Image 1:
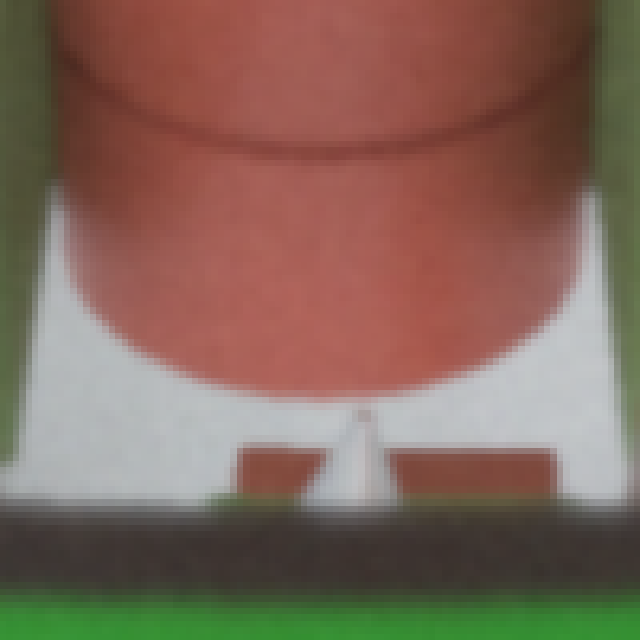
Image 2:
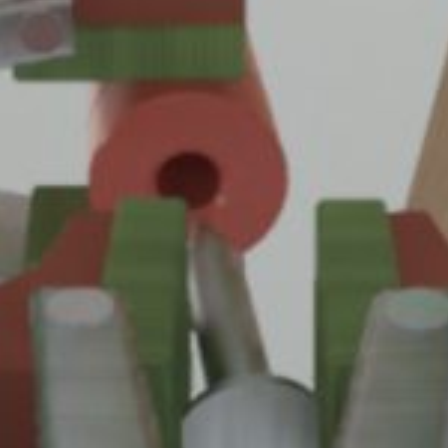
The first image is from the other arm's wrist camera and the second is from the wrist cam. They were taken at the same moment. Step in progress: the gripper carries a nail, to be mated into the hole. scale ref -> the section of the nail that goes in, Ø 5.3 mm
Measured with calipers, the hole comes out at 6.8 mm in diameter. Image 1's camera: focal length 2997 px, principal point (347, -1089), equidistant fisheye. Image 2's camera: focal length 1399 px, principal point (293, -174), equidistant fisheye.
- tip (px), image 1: (364, 414)
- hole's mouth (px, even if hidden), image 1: (324, 237)
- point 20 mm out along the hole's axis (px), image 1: (326, 585)
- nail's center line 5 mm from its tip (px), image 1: (353, 495)
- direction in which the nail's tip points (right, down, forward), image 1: [0.09, -0.95, -0.28]
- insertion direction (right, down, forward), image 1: [0.00, -0.97, -0.24]
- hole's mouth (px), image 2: (189, 185)
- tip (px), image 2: (201, 218)
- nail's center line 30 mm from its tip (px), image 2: (249, 427)
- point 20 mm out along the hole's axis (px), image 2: (204, 286)
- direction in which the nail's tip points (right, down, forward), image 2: [-0.18, -0.29, 0.94]
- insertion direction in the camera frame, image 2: [-0.13, -0.21, 0.97]
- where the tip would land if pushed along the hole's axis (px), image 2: (193, 171)
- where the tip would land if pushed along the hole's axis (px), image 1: (365, 229)

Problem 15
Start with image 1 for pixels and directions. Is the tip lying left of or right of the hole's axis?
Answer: right

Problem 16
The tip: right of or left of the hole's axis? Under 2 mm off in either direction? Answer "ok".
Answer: ok
